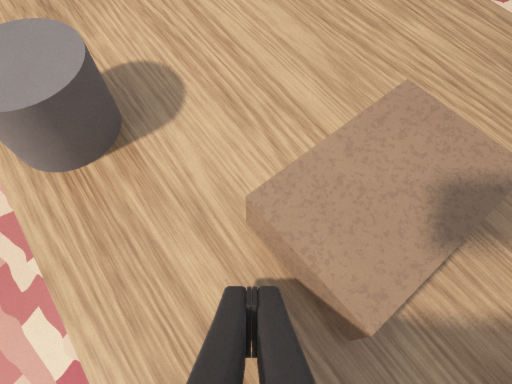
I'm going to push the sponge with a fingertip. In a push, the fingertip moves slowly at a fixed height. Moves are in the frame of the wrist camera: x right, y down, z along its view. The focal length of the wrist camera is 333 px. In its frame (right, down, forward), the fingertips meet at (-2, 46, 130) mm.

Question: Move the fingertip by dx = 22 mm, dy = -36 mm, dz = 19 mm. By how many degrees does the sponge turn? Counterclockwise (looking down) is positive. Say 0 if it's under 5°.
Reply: -15

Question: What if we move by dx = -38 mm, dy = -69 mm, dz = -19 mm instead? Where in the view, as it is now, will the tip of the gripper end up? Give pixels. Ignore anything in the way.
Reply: (137, 124)
